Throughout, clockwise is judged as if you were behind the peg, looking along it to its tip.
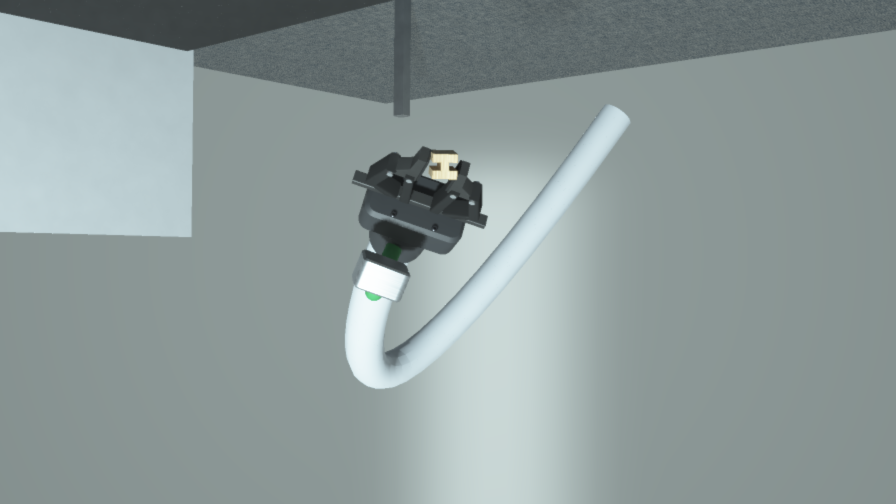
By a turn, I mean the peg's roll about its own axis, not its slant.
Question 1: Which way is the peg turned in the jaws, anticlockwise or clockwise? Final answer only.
clockwise

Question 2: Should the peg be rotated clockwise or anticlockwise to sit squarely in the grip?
anticlockwise
